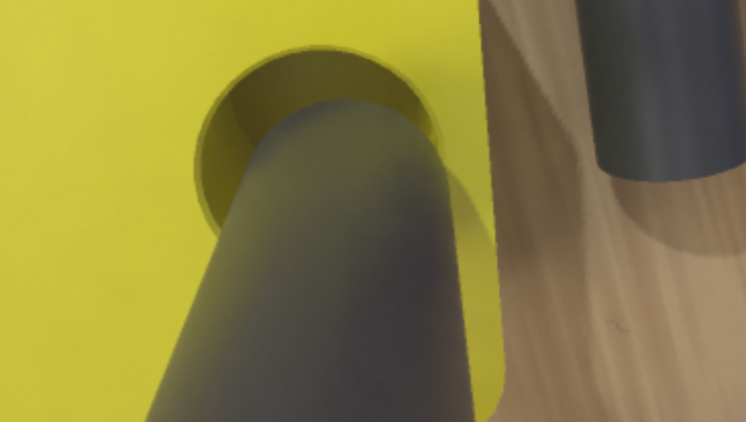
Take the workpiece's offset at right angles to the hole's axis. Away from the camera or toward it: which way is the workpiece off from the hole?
away
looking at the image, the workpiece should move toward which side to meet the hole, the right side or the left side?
the left side
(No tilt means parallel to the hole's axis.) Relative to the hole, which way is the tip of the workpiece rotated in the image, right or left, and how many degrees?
Right, 2.7 degrees
